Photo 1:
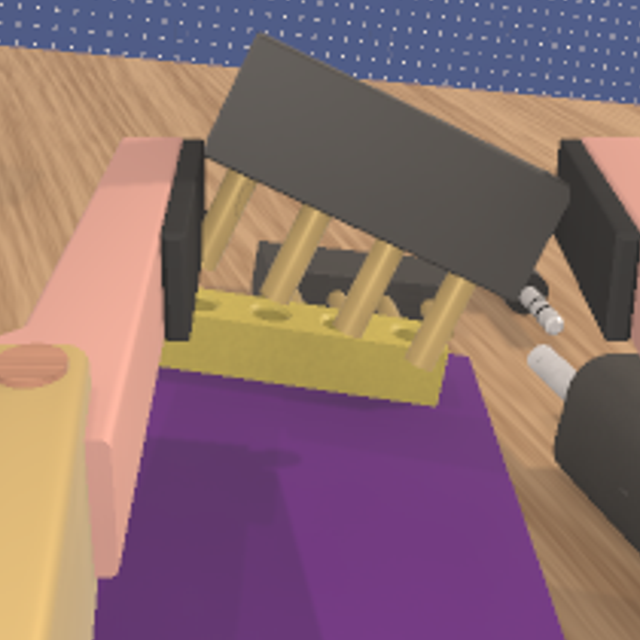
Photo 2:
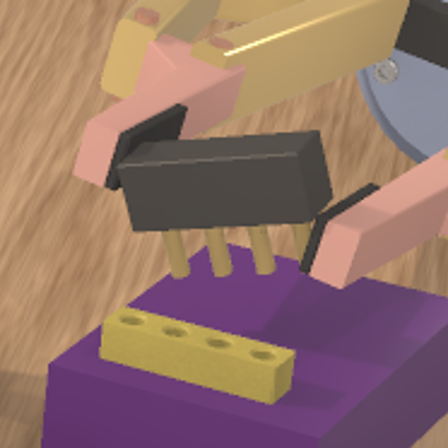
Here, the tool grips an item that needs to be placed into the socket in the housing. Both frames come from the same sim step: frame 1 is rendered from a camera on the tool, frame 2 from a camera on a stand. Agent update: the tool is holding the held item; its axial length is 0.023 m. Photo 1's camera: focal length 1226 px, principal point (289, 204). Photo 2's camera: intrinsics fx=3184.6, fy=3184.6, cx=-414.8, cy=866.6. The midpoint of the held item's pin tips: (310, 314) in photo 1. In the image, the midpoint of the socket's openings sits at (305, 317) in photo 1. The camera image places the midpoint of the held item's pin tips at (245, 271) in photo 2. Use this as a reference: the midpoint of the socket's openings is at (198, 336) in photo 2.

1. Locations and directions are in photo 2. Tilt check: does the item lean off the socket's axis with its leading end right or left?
right
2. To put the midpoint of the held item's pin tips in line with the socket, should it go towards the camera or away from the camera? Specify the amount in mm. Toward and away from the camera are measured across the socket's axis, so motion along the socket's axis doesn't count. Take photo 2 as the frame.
13.2 mm towards
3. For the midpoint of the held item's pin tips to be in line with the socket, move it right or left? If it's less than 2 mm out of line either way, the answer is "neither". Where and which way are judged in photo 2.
left
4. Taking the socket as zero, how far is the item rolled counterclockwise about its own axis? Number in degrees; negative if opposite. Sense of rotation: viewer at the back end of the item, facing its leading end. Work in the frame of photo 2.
0
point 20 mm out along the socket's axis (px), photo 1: (336, 147)
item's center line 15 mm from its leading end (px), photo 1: (378, 178)
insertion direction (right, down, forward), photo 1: [-0.16, 0.94, 0.31]
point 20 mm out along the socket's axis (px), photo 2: (212, 223)
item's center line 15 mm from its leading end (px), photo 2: (226, 190)
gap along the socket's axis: 6.6 mm
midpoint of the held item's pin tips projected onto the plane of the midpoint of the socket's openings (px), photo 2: (240, 307)
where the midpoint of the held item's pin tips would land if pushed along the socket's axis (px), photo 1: (299, 374)
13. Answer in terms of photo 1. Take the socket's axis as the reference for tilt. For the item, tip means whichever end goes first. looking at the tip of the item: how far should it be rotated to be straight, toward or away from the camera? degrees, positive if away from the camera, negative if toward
+10°
